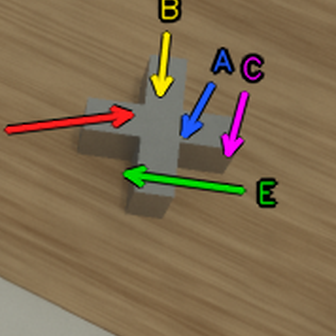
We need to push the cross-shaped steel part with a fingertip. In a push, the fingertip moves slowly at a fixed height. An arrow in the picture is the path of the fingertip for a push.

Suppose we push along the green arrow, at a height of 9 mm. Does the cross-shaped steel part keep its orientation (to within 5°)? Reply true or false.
false
